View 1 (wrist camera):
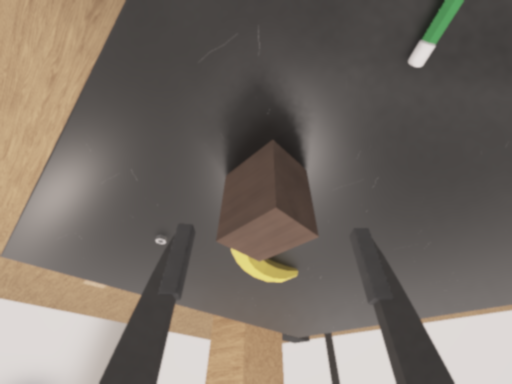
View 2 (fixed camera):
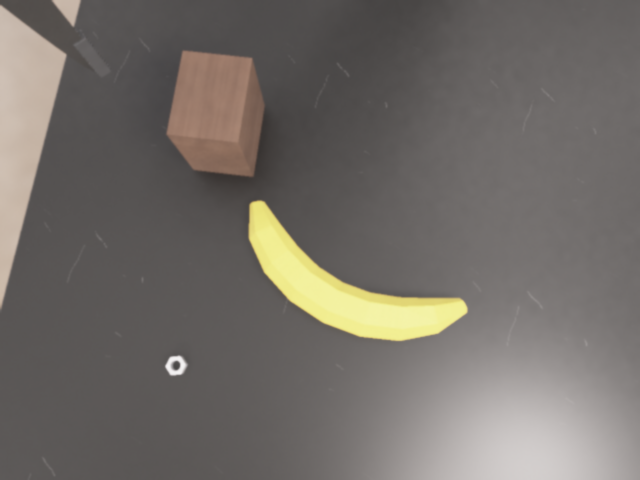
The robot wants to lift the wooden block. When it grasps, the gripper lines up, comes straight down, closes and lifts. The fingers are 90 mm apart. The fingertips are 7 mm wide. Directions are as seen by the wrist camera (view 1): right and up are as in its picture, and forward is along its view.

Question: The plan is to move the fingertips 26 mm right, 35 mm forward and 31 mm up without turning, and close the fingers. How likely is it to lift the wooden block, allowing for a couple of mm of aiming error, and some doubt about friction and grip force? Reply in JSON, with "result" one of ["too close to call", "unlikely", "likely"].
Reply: {"result": "unlikely"}

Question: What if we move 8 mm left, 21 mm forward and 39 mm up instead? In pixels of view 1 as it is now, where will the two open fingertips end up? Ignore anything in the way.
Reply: [191, 164] and [326, 167]

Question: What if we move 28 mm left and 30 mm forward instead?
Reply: [166, 221] and [294, 224]
